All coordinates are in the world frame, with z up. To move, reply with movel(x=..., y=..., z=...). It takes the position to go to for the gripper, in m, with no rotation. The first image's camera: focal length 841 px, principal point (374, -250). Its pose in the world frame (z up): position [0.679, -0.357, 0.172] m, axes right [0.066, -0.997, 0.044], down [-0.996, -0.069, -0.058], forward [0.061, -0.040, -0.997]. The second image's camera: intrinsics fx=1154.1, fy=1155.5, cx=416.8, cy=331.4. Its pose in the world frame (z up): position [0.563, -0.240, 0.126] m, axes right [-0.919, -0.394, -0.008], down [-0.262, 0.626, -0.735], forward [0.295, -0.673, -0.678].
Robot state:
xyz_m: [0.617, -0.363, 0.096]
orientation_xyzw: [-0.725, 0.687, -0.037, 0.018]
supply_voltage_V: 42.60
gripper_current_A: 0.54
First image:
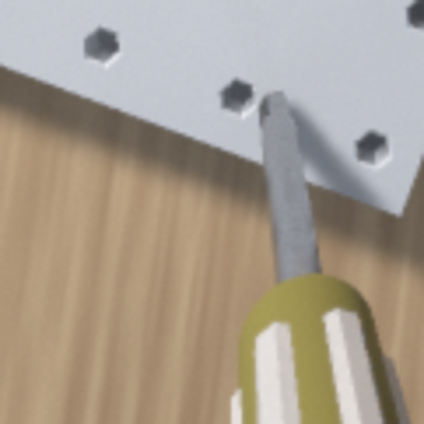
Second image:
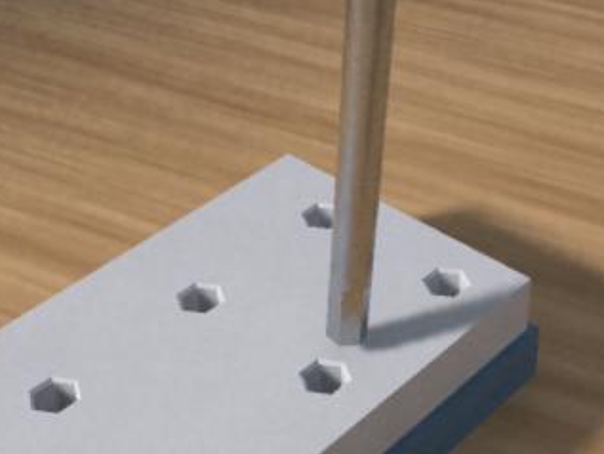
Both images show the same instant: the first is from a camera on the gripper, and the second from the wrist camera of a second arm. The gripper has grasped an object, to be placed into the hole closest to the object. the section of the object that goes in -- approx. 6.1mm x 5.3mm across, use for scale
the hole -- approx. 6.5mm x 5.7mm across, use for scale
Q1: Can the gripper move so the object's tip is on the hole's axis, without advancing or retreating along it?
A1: movel(x=0.617, y=-0.356, z=0.096)
